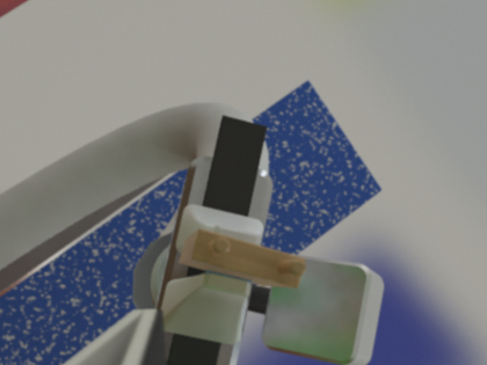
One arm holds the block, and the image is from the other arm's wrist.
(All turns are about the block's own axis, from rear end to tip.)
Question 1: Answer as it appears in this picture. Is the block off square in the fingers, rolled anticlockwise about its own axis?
no
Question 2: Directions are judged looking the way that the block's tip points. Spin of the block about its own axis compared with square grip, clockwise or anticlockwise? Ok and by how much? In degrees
anticlockwise, 3°
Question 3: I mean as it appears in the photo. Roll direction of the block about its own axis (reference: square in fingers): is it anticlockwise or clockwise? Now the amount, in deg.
clockwise, 3°
